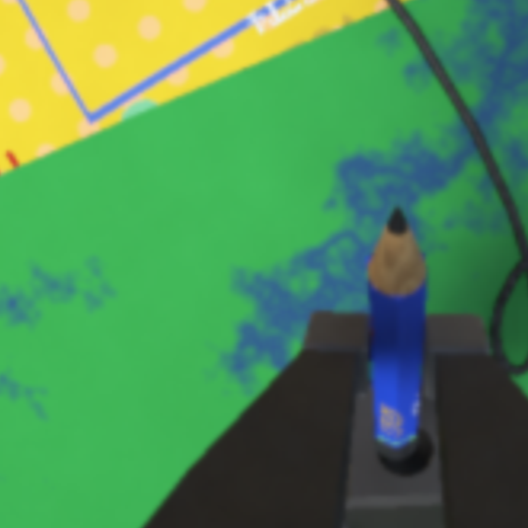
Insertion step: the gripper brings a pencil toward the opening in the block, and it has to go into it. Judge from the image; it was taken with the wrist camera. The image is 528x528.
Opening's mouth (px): [405, 448]
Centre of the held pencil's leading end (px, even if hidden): [395, 440]
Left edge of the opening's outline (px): [377, 447]
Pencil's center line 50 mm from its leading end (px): [396, 367]
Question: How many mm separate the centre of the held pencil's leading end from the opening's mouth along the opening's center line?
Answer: Unclear from this far: roughly 0 to 21 mm. A closer look would help.
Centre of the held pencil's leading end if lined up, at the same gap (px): [406, 436]
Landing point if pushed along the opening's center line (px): [395, 452]
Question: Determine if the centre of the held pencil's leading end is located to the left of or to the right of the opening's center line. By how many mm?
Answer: Left, 2.4 mm
